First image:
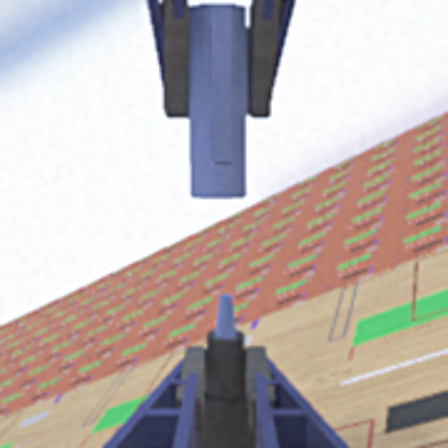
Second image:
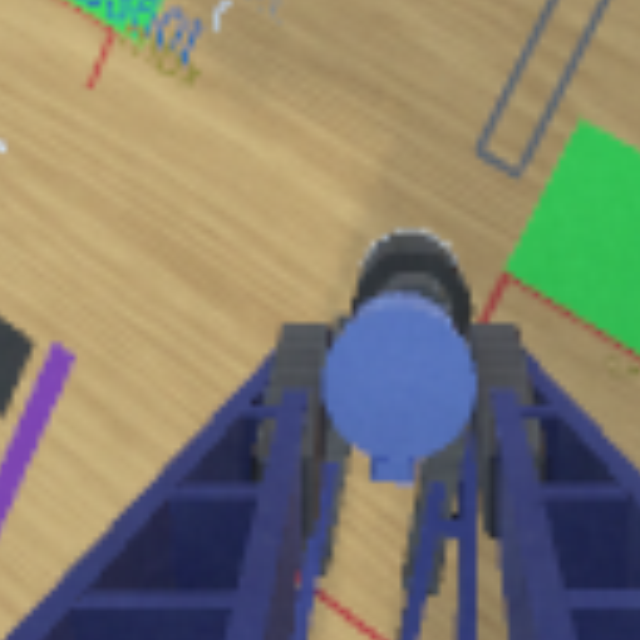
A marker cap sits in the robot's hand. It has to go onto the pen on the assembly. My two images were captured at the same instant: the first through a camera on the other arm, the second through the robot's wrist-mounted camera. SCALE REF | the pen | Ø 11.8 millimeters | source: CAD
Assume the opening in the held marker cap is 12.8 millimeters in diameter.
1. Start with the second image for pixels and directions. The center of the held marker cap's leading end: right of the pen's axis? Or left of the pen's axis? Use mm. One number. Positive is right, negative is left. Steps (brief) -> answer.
Leading end at (400, 354), pen at (413, 330)
Gap along the axis ≈ 25.8 mm
Pushed straight on, it lands at (400, 330)
Its miss has a component of 13.9 px left
Scale that way ≈ 7.34 px/mm
Offset = 13.9 / 7.34 = 1.9 mm
Final answer: -1.9

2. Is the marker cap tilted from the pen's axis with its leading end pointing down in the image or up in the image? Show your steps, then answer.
Leading end at (400, 354)
30 mm back along its center line: (399, 374)
If it were straight, that would be at (400, 390)
The difference has a component of 16.4 px up in the image
At about 9.73 px/mm, that's 16.4 / 9.73 = 1.7 mm
Its tail end leans asin(1.7 / 30) = 3° that way, so its leading end points down in the image
Final answer: Down

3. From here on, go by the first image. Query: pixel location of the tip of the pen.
(225, 295)

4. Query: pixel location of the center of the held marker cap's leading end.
(218, 197)

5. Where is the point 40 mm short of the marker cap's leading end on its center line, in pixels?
(216, 19)

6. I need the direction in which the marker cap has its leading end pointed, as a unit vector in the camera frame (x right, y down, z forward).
[0.01, 0.94, 0.34]

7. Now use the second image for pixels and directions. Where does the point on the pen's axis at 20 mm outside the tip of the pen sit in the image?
(415, 348)

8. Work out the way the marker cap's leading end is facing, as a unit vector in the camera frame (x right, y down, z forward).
[0.01, -0.07, 1.00]

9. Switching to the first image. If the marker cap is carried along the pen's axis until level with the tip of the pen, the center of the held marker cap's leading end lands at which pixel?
(218, 296)

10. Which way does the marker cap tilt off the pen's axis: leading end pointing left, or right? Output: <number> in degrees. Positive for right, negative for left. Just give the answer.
1
